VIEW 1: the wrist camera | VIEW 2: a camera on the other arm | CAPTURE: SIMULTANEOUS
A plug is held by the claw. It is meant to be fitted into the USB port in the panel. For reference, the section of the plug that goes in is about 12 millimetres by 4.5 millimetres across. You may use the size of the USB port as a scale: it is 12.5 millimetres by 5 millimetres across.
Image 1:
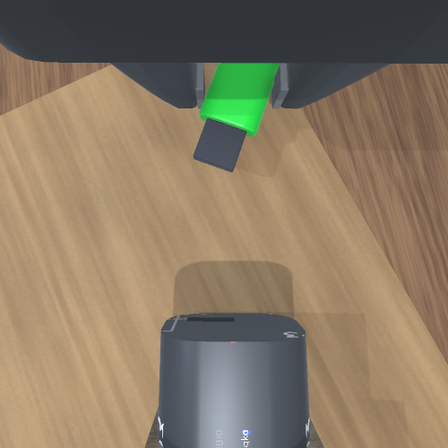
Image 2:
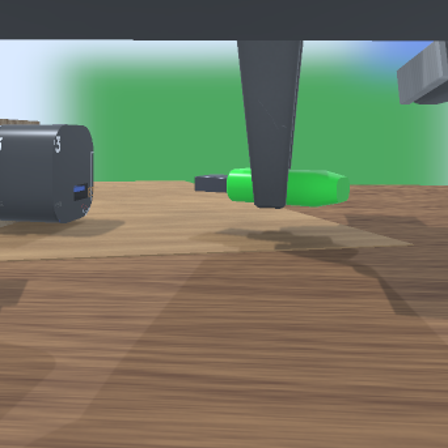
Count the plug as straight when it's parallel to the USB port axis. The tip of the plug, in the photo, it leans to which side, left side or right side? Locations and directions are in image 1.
left

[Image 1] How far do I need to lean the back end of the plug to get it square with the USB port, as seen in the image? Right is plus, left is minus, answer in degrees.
-19°

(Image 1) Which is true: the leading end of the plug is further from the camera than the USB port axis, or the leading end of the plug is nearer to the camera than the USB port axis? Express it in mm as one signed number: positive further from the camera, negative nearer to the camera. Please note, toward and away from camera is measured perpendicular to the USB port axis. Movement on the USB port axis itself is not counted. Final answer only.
-4.1

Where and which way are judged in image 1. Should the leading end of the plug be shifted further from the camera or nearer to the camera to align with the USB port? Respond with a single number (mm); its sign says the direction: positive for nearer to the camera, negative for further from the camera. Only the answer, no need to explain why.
-4.1
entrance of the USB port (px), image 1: [210, 319]
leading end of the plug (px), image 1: [212, 165]
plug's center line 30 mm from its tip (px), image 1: [246, 70]
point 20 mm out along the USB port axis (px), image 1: [211, 242]
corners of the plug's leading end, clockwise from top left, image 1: [192, 156], [233, 170], [232, 173], [193, 159]
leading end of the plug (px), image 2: [203, 182]
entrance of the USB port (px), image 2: [81, 191]
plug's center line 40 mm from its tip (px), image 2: [332, 189]
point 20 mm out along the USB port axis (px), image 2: [138, 193]
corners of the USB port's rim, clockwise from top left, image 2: [74, 185], [88, 182], [88, 197], [73, 201]
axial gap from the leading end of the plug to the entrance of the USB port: 41.3 mm
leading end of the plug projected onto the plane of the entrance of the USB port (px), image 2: [80, 179]
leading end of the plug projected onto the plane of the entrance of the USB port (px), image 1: [212, 322]
